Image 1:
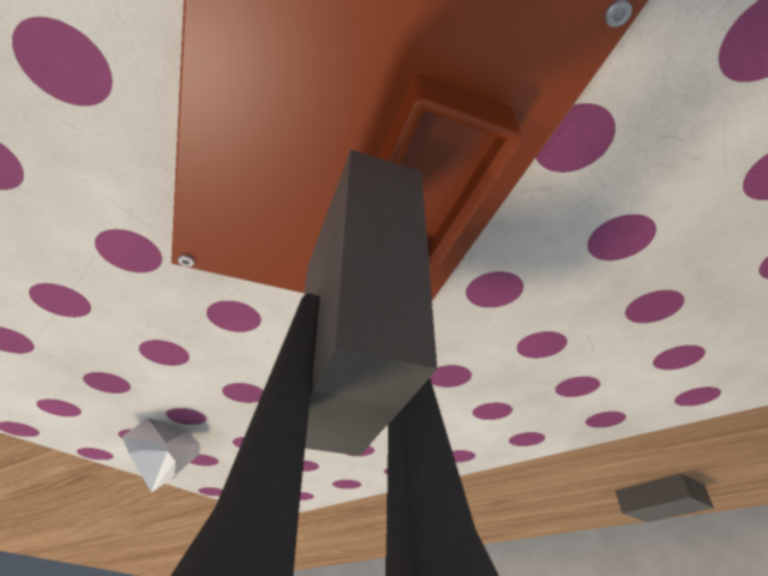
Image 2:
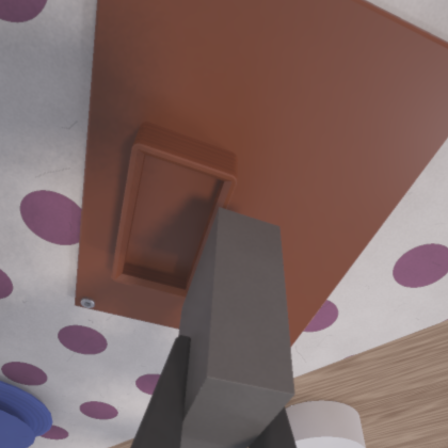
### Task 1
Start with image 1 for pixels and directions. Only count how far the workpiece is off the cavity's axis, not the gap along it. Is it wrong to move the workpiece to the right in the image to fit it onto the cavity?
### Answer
No
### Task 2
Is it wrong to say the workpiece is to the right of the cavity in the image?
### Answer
Yes
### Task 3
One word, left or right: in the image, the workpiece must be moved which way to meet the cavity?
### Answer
right
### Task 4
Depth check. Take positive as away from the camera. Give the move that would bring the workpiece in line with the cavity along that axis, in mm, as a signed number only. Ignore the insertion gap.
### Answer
+3.5
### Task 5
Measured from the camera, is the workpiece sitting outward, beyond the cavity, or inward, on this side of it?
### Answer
Inward
